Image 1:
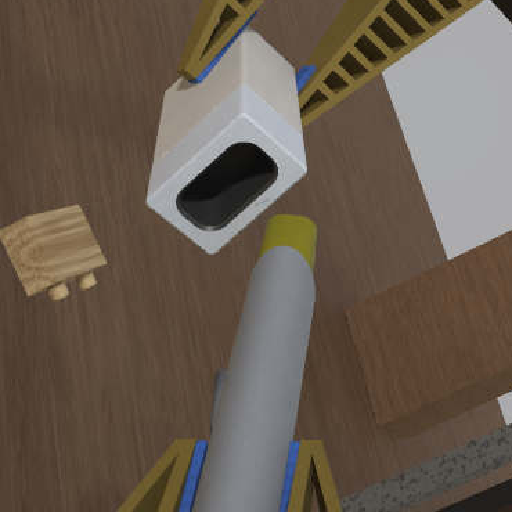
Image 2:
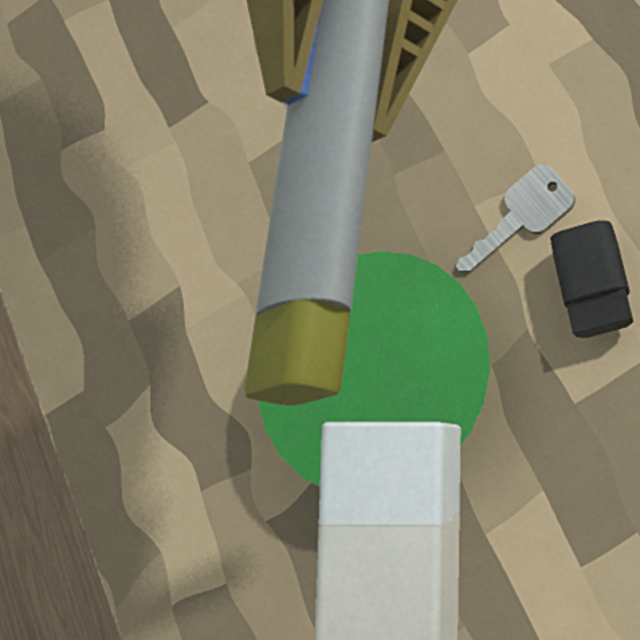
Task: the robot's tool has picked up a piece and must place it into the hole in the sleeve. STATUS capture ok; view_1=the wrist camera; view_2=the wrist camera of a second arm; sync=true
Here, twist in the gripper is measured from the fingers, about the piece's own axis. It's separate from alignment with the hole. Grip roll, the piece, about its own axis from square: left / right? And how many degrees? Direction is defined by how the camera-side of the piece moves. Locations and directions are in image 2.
Left, 7 deg

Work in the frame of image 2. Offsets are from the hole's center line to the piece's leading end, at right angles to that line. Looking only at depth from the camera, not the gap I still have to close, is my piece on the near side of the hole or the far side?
It's on the far side.

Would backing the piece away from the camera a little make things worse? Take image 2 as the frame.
Yes

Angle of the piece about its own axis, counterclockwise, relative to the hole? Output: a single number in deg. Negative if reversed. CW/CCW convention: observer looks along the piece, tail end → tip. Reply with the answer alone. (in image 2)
42

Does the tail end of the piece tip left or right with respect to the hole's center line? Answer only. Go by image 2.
Right

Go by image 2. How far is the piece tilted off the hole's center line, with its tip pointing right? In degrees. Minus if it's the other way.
-5

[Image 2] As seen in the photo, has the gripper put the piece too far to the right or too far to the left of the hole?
It has put it too far to the left.

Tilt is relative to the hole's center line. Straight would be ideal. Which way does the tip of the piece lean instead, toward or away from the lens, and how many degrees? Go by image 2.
Toward the lens, 9°

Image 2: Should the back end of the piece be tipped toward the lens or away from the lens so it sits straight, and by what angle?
Toward the lens, 9°

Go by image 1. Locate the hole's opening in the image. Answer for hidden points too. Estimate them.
[227, 187]

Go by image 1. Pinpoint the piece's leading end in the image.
[289, 252]

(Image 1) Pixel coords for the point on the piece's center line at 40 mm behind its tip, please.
[252, 438]

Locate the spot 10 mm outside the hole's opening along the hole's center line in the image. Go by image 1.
[226, 218]

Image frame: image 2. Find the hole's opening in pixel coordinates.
[396, 423]

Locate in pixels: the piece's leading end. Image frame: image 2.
[290, 395]

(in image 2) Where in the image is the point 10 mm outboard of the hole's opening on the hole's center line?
[398, 349]

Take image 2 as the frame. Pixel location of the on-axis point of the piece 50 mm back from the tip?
[335, 69]

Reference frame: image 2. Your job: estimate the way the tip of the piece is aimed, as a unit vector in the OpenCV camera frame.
[-0.05, 0.95, -0.31]

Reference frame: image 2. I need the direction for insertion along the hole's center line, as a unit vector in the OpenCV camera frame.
[0.00, 0.99, -0.14]

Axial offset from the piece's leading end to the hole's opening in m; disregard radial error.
0.0039 m

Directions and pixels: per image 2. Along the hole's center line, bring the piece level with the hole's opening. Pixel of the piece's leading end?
[289, 423]

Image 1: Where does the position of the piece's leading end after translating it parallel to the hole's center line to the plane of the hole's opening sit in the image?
[288, 240]

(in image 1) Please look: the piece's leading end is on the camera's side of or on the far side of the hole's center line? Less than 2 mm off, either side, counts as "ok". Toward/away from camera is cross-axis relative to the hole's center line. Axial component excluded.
Far side

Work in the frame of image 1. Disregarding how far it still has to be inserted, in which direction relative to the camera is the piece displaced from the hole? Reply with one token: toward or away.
away
